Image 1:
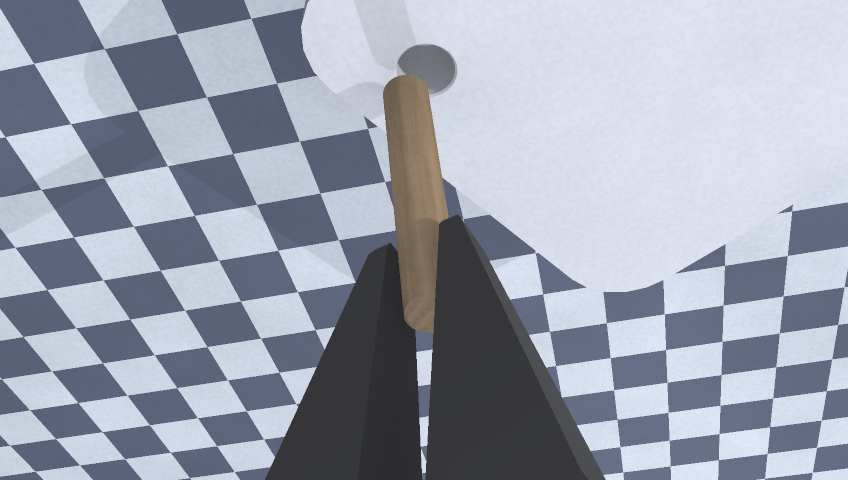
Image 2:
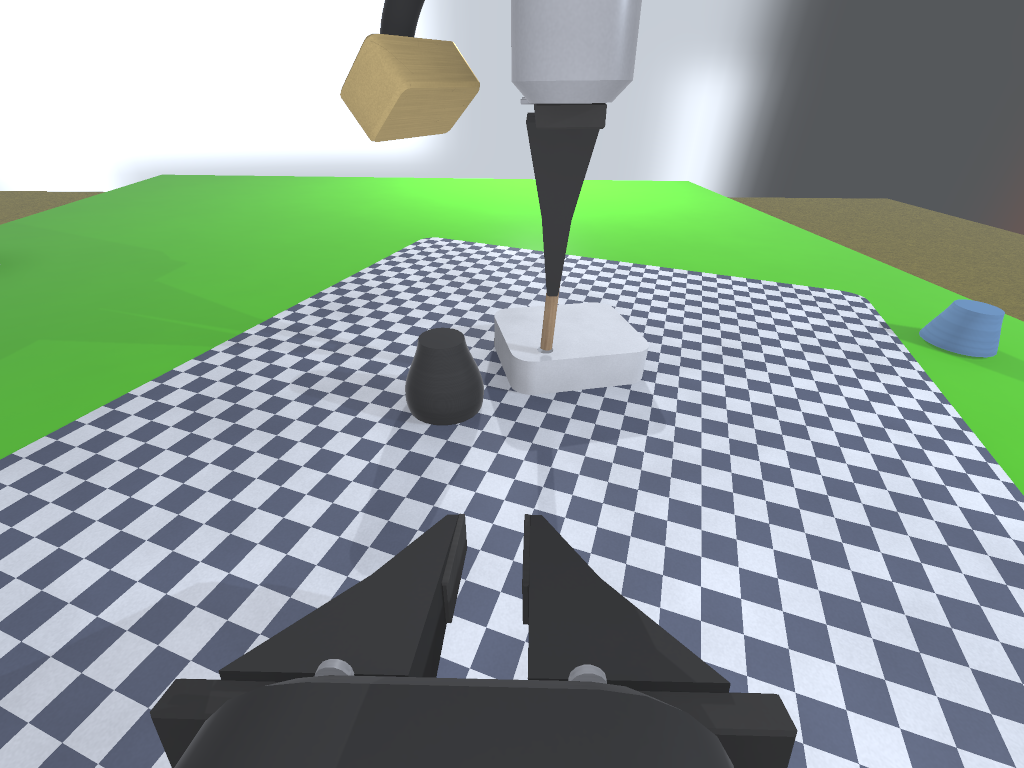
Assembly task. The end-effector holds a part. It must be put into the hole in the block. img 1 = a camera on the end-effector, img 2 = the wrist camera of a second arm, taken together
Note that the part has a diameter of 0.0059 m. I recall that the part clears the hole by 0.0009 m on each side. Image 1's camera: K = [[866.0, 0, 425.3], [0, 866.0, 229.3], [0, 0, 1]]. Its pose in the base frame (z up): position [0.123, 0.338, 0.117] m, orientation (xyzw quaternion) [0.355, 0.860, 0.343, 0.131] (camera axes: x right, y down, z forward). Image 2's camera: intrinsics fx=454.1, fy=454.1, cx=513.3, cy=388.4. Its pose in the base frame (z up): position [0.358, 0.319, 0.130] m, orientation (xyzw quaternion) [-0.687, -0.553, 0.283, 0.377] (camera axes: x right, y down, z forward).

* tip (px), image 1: x=405, y=94
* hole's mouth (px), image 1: x=425, y=71
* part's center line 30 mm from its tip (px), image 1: x=426, y=257
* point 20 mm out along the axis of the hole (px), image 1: x=429, y=167
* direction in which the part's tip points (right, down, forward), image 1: [-0.09, -0.69, 0.72]
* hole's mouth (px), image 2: x=545, y=349
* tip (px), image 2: x=546, y=347
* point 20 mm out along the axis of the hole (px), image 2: x=548, y=313
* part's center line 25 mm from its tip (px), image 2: x=551, y=299
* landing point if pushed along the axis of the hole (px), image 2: x=545, y=352
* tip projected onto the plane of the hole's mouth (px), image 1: x=405, y=82
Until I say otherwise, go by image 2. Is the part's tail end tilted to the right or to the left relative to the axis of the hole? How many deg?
right, 2 deg
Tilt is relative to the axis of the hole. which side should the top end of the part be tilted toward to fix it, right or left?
left
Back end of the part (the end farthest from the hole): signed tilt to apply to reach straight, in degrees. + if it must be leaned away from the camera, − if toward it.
-4°
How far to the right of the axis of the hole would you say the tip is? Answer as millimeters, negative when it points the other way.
0.3
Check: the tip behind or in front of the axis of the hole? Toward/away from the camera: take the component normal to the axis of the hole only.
in front
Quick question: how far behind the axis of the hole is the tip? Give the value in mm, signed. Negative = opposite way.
-3.1
